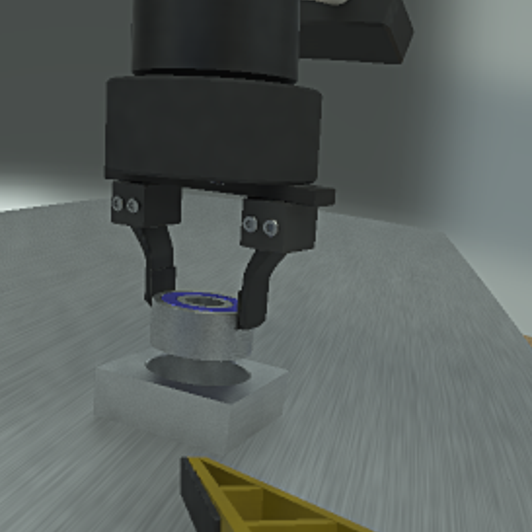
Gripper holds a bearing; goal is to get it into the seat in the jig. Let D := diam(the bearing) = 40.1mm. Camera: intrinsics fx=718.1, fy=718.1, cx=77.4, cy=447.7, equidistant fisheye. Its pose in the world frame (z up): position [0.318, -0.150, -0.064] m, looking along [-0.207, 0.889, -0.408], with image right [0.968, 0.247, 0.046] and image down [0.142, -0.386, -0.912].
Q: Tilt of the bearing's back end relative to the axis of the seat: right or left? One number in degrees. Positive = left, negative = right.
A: 0
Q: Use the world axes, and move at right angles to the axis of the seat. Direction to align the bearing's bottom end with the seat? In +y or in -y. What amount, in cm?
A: Hard to tell from this view: probably between 0.20 cm -y and 1.00 cm +y. I'd look again from closer, or from another side.
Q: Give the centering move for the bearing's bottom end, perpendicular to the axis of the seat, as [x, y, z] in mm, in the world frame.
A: [0.1, 0.0, 0.0]
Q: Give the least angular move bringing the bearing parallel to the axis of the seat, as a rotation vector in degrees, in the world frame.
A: [0, 0, 0]
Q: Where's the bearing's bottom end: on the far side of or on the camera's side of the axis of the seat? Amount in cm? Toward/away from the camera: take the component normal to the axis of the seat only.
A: Hard to tell from this view: somewhere between 0.90 cm to the camera's side and 0.20 cm to the far side. I'd look again from closer, or from another side.
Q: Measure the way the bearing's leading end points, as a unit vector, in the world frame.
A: [0.00, 0.00, -1.00]
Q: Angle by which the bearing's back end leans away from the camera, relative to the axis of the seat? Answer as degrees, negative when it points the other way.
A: 0
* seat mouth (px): [198, 368]
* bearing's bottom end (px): [200, 345]
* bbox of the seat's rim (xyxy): [146, 352, 250, 385]
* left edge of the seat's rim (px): [146, 362]
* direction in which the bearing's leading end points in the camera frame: [-0.04, 0.91, 0.41]
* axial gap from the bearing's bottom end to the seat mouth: 0.92 cm
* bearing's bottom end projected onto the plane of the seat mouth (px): [198, 368]
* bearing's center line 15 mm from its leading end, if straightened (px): [204, 308]
